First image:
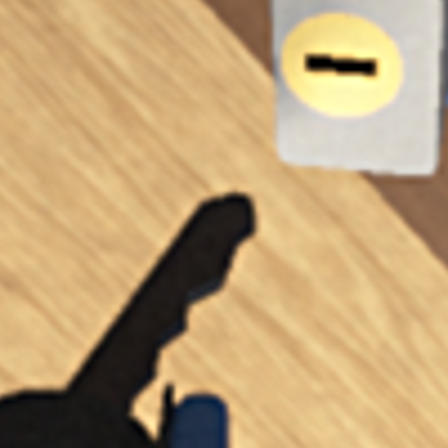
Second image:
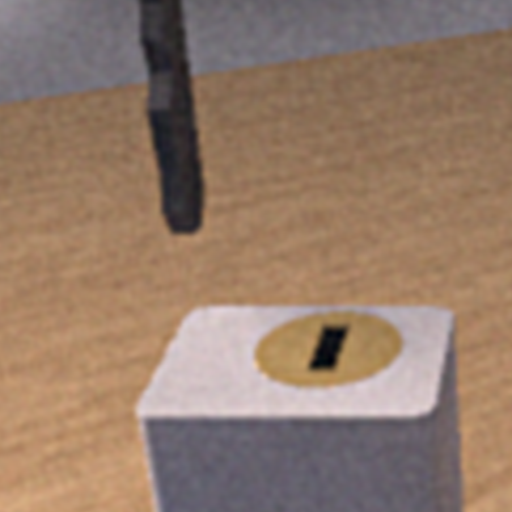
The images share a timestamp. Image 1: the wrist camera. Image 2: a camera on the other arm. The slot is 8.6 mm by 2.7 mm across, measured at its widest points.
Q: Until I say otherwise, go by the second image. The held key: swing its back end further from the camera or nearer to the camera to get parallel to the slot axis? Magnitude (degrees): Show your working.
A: If it were straight, the held key would be seen about 64° from end-on
It's seen about 79° from end-on
Its back end leans 79 - 64 = 15° further from the camera, so its tip points nearer to the camera
Final answer: 15° nearer
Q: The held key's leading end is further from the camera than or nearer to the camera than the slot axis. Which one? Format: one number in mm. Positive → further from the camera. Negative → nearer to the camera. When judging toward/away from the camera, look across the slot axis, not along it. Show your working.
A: The second image: tip at (186, 232), slot at (329, 348)
The first image: tip at (243, 200), slot at (341, 65)
Let g be the gap along the axis, d the offset away from the second image's camera, and s the offset to the right in the second image
s ≈ -12.0 mm
In the second image it looks 13.3 mm out along the axis: 0.85 g + 0.52 d + 0.03 s = 13.3
In the first image it looks -6.8 mm across the axis (right is positive): -0.87 d - 0.49 s = -6.8
Solving: g = 7.2 mm, d = 14.6 mm
Final answer: +14.6
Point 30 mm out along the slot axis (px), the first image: (293, 234)
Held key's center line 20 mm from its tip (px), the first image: (160, 318)
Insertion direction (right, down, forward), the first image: [0.13, -0.55, 0.83]
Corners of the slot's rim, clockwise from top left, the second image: (323, 325), (351, 325), (335, 372), (305, 372)
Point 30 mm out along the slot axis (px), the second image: (300, 57)
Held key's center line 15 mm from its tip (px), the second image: (167, 85)
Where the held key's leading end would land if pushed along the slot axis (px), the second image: (195, 293)
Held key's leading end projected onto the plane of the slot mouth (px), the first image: (255, 163)
